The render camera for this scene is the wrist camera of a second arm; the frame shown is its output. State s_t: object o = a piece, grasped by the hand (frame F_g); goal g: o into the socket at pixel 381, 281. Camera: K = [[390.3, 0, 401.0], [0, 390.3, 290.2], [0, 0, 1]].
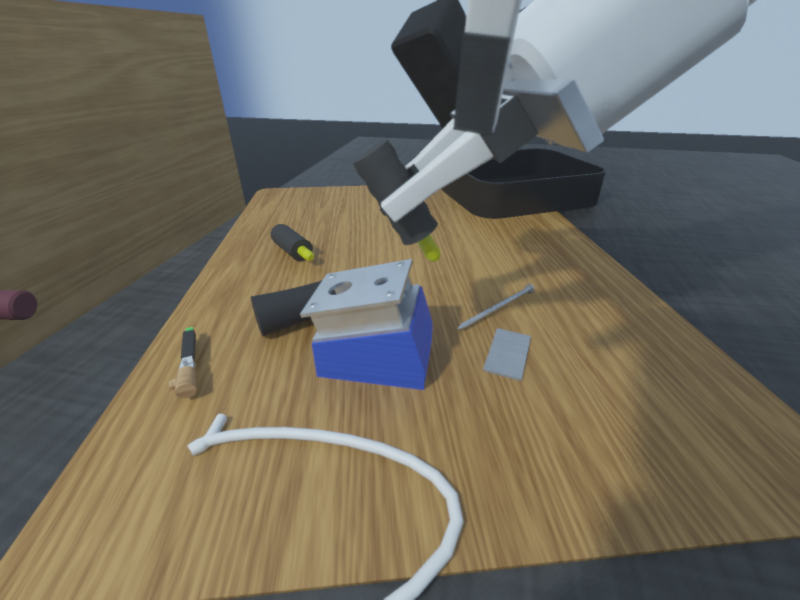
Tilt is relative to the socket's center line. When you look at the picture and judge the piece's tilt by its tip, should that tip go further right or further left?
The tip should go further left.

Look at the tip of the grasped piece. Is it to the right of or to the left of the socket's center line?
right

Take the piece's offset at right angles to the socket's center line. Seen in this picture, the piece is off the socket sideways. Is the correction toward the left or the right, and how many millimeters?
Toward the left, 30.0 mm
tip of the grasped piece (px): (435, 258)
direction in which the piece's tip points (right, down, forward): [0.51, 0.74, 0.43]
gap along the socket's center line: 4.1 mm
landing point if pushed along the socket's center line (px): (437, 265)
